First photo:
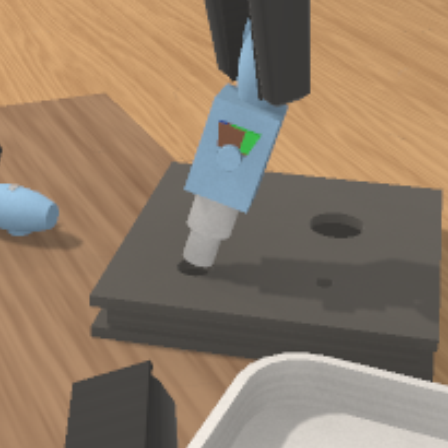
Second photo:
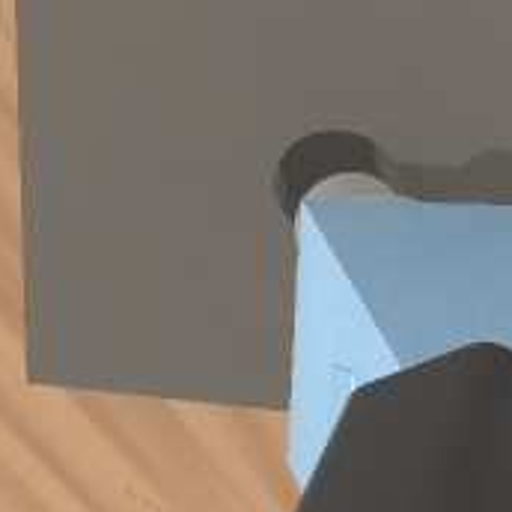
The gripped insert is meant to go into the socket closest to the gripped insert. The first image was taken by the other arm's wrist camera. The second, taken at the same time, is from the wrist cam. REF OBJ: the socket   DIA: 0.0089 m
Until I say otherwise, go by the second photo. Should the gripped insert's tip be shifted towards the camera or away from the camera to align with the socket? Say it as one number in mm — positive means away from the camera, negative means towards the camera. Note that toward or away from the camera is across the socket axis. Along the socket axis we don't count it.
-1.1

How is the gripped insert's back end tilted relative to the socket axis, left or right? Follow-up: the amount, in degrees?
15 deg right

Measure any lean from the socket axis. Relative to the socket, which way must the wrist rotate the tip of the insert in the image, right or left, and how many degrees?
Right, 15 degrees

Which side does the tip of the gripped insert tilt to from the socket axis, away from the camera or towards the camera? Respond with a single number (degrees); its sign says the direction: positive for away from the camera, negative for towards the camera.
9

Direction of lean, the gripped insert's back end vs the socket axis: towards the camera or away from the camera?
towards
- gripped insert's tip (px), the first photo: (197, 259)
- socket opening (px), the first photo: (195, 266)
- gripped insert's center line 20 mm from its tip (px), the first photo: (223, 187)
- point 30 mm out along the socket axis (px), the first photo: (197, 155)
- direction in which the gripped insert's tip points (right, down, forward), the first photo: [-0.31, 0.86, 0.41]
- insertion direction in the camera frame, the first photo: [-0.02, 0.86, 0.51]
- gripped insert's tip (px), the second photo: (349, 223)
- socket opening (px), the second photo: (340, 189)
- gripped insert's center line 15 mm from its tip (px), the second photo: (403, 309)
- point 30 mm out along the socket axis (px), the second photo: (312, 428)
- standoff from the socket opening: 2.7 mm
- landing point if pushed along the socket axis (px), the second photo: (351, 204)
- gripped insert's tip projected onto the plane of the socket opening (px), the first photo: (197, 269)

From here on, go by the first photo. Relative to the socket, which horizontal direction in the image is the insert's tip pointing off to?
Left
